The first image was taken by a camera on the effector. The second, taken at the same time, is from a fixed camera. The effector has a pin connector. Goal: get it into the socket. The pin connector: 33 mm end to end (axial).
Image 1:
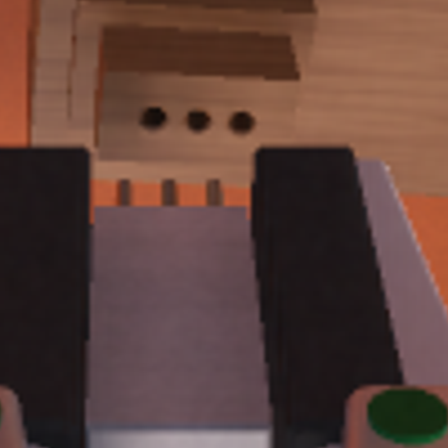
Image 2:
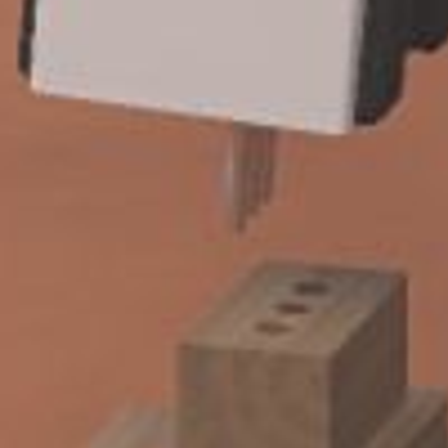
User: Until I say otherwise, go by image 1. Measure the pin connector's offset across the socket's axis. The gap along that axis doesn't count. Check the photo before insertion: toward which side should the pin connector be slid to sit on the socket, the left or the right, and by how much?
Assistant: The right, 2.9 mm

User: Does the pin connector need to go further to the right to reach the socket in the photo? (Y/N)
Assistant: Y

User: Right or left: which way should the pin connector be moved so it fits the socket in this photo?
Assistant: right

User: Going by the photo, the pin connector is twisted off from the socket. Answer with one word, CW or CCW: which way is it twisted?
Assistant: CCW

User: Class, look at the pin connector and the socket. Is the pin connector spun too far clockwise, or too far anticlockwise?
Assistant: anticlockwise

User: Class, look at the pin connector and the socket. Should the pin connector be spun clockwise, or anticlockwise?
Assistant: clockwise

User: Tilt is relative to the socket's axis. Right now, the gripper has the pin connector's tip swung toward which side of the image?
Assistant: Right

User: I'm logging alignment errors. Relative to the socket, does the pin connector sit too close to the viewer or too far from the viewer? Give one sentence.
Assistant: It sits too far from the viewer.

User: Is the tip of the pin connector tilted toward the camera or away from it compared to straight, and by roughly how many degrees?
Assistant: Away from the camera, 5°

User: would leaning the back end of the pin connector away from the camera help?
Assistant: yes
